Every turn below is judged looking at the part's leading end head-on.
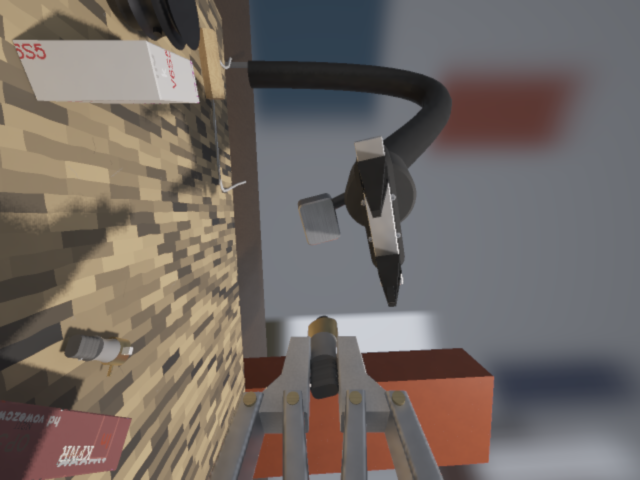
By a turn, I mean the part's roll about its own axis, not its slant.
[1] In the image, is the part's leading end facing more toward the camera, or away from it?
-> Away

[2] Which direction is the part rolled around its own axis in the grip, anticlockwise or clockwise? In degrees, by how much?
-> 16° clockwise

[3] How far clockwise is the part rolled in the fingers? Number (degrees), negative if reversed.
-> +16
